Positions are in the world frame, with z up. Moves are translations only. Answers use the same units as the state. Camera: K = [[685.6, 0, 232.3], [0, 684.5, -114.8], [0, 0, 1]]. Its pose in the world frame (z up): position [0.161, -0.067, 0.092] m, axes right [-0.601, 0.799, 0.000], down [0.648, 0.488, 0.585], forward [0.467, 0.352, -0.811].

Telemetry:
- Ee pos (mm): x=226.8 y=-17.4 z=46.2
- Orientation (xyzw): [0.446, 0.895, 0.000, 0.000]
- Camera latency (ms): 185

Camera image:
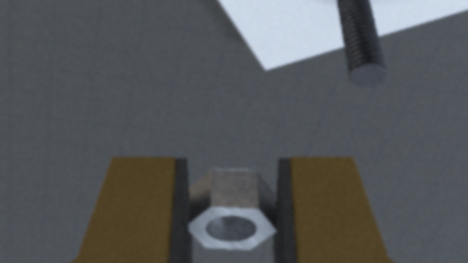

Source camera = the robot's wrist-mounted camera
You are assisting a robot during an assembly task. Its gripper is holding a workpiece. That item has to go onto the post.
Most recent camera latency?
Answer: 185 ms
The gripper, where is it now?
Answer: x=226.8 y=-17.4 z=46.2
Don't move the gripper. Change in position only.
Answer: x=0.0 y=0.0 z=0.0
